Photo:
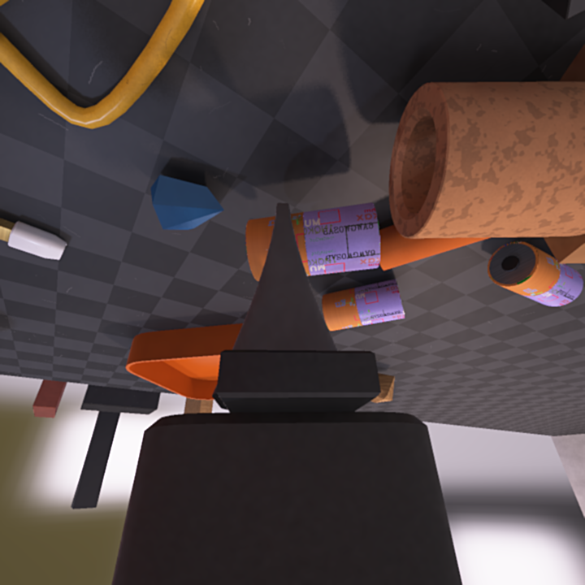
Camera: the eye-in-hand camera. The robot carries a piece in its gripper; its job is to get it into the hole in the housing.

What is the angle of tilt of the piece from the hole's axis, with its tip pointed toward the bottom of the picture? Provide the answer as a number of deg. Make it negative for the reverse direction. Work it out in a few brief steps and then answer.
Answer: Tip at (374, 235)
50 mm back along its center line: (254, 250)
If it were straight, that would be at (250, 237)
The difference has a component of 15.4 px toward the bottom of the picture
At about 2.44 px/mm, that's 15.4 / 2.44 = 6.3 mm
Its back end leans asin(6.3 / 50) = 7° that way, so its tip points toward the top of the picture
Final answer: -7
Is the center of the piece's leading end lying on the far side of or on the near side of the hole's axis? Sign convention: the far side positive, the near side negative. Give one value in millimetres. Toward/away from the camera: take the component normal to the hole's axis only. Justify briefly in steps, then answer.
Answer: Tip at (374, 235), hole at (411, 167)
Gap along the axis ≈ 3.8 mm
Pushed straight in, it lands at (384, 235)
Its miss has a component of 21.7 px to the far side
Scale that way ≈ 0.97 px/mm
Offset = 21.7 / 0.97 = 22.4 mm
Final answer: 22.4
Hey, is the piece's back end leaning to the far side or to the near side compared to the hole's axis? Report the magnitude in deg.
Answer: Far side, 7°
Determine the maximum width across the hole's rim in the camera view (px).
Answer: 99 px
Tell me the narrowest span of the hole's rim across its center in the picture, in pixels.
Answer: 34 px
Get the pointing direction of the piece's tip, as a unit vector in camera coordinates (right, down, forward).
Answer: [0.99, -0.10, -0.13]
